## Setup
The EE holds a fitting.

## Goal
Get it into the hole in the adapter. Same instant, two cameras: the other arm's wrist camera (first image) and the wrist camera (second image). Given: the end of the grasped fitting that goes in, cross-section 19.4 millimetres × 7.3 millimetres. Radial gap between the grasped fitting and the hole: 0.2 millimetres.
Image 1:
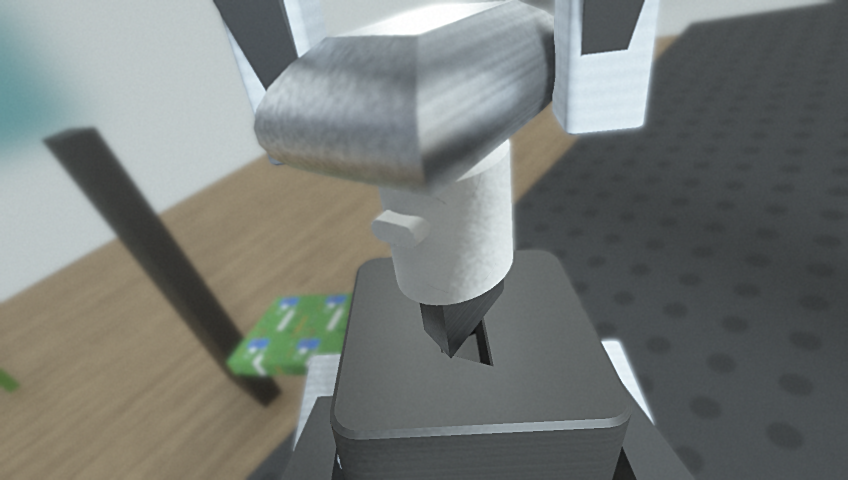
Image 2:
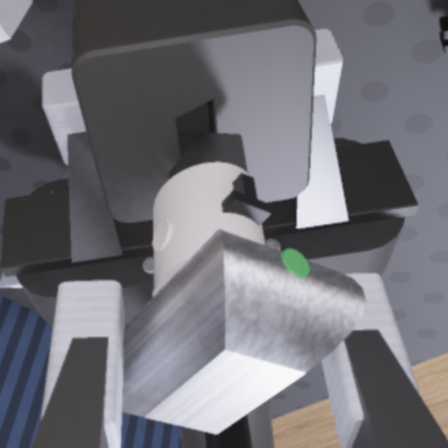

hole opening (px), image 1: (461, 324)
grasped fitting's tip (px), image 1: (461, 317)
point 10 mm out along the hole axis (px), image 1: (461, 280)
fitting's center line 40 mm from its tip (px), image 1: (435, 90)
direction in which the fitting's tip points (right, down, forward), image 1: [0.13, 0.84, 0.53]
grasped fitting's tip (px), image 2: (199, 157)
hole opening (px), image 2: (197, 141)
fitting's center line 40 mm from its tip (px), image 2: (215, 339)
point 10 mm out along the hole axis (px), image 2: (205, 175)
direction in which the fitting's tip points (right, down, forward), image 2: [-0.01, -0.65, 0.76]
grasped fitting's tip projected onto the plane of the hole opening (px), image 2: (197, 147)
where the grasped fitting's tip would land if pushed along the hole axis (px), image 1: (461, 330)

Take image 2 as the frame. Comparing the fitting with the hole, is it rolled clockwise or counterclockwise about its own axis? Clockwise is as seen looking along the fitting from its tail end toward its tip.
clockwise

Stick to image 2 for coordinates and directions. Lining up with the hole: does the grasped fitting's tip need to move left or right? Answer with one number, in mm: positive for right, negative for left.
0.3

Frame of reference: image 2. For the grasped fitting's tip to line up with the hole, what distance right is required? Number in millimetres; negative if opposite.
0.3

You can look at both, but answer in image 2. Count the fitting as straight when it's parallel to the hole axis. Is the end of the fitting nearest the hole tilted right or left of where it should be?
right

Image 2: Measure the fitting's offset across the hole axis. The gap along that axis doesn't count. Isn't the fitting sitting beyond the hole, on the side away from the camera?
Yes
